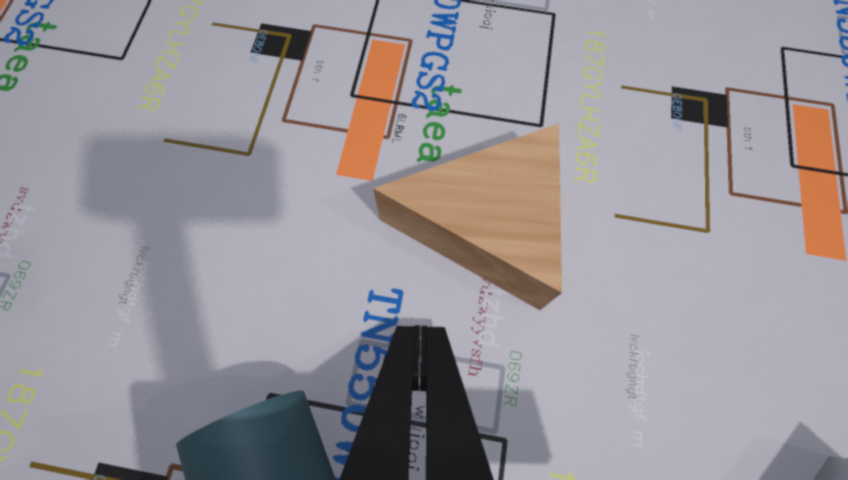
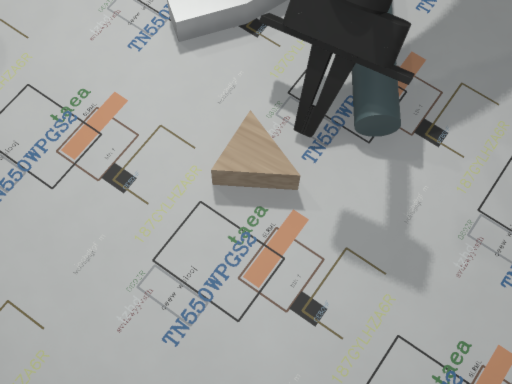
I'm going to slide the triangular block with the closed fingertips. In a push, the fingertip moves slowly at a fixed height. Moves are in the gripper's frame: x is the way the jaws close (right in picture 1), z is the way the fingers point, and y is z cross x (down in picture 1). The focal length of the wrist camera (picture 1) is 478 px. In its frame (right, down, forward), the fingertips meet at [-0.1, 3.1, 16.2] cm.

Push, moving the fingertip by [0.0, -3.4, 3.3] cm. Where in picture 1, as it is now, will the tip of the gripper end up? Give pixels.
[424, 203]

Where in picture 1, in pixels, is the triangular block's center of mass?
[491, 214]

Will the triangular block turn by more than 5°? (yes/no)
yes
